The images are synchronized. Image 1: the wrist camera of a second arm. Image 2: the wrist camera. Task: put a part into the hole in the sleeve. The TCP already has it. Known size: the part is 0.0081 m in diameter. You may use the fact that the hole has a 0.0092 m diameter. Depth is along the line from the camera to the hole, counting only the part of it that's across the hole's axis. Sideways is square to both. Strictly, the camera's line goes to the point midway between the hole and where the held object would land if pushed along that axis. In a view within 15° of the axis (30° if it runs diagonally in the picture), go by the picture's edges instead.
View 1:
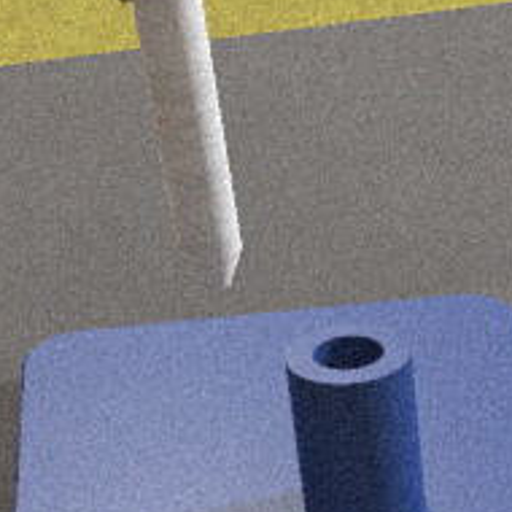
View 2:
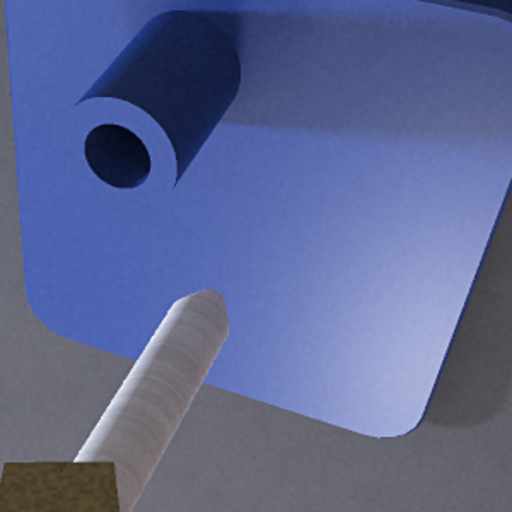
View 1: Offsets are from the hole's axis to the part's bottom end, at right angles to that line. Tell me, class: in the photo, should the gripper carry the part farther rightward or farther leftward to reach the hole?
It should carry it farther rightward.
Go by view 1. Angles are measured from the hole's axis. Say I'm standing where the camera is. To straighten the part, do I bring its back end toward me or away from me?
Away
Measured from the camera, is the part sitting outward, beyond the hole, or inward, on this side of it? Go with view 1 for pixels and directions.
Outward
